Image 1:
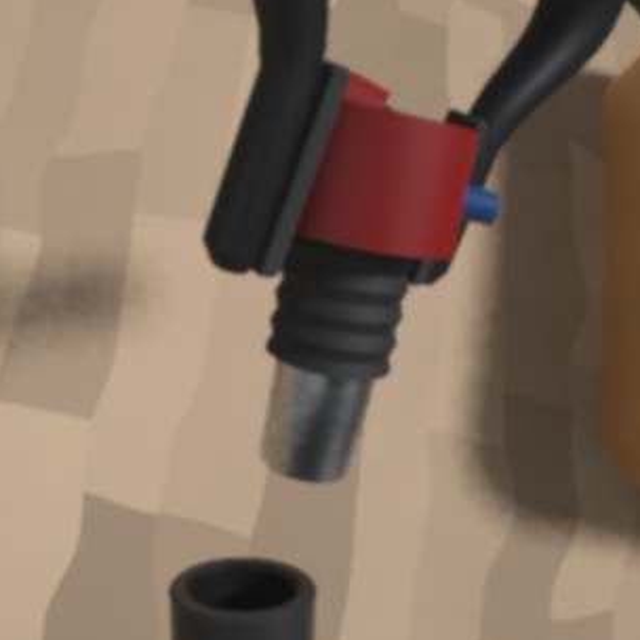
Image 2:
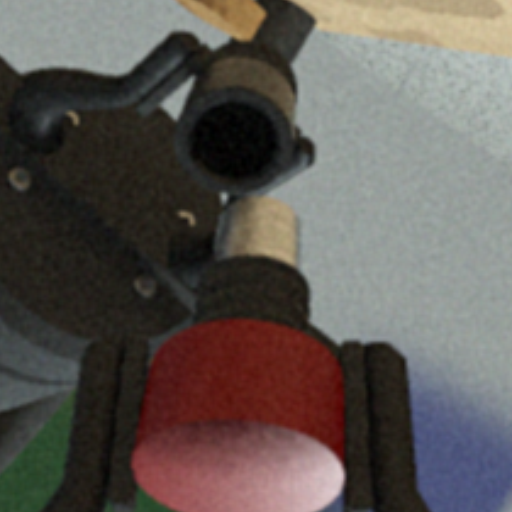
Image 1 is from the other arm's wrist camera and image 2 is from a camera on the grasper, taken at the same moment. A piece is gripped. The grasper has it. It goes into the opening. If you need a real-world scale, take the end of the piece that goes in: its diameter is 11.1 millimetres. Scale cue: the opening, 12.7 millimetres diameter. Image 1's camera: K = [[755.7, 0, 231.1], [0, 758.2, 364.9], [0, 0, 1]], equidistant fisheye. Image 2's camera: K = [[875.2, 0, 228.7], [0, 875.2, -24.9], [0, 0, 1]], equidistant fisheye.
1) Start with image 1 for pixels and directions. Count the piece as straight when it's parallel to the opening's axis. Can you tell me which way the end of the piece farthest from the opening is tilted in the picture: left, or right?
Right

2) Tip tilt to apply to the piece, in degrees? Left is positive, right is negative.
-10°

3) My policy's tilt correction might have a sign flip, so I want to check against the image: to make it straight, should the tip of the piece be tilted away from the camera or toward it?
The tip should be tilted toward the camera.

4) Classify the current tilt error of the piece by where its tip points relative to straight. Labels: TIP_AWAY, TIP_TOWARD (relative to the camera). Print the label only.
TIP_AWAY

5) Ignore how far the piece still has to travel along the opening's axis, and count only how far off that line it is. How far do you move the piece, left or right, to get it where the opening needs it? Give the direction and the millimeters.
7 mm left

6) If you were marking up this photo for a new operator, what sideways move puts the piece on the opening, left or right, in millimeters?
Left, 7 mm

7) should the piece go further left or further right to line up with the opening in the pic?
further left
